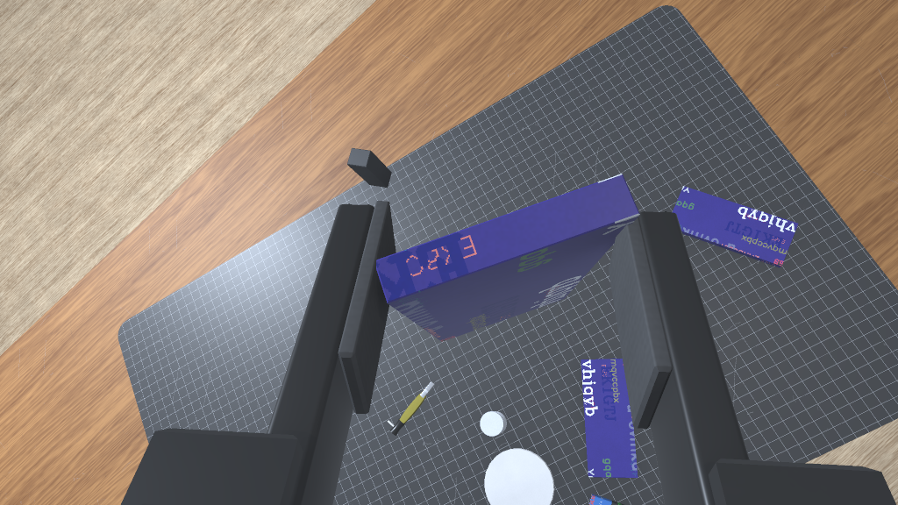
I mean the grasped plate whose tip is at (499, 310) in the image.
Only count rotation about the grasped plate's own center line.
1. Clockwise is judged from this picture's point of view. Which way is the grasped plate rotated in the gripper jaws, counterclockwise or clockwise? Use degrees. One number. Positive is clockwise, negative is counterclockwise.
-21.5
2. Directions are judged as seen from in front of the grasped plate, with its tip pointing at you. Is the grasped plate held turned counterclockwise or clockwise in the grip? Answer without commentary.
Clockwise
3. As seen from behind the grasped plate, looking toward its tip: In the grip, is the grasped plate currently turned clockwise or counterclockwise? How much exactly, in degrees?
21.5° counterclockwise
